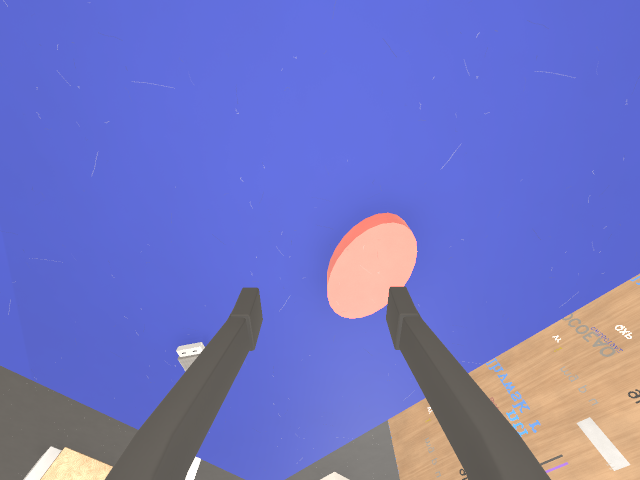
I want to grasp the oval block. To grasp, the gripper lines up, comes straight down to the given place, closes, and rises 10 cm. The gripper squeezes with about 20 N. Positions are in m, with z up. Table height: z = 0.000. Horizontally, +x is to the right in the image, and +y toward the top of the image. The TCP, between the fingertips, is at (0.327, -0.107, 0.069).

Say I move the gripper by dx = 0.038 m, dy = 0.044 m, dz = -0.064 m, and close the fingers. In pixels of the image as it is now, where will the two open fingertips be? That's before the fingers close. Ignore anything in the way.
(326, 195) and (428, 194)

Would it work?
No.
